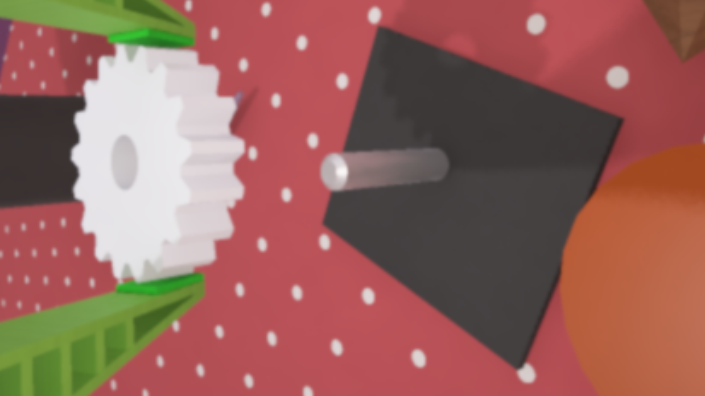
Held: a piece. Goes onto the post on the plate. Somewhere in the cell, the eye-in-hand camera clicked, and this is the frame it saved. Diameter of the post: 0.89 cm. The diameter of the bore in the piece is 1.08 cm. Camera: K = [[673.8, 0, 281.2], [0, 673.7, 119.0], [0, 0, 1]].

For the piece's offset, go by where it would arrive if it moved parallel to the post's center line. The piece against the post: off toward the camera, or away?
away

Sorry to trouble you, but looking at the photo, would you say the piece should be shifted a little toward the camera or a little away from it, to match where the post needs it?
toward

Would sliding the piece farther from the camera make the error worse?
Yes

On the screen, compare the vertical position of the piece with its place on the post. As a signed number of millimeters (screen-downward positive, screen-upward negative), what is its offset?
-4.8 mm

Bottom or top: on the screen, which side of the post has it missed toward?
top

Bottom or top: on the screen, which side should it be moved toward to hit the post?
bottom

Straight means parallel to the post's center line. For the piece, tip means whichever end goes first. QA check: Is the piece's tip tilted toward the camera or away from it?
The tip is tilted 2° away from the camera.

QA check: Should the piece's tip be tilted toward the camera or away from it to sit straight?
The tip should be tilted 2° toward the camera.
